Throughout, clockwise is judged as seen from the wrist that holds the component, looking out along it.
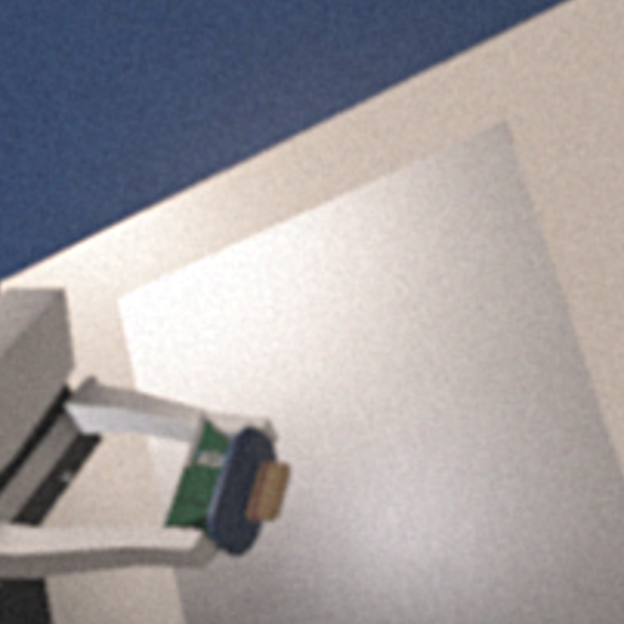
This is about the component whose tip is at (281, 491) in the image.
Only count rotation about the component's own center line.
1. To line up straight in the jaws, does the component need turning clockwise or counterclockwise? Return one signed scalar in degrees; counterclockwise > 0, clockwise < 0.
18

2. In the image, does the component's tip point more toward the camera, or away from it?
toward
